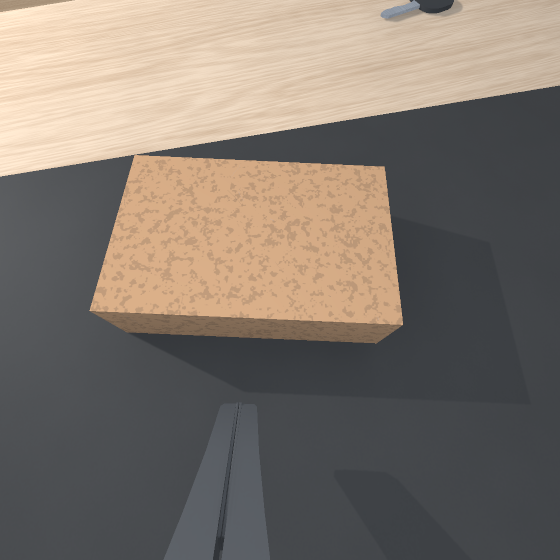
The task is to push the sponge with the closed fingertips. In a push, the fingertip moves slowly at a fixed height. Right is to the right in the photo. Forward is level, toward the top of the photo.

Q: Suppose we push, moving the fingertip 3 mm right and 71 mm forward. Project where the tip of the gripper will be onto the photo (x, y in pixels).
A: (256, 215)

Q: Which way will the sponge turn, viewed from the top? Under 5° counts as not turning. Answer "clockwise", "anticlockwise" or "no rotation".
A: no rotation
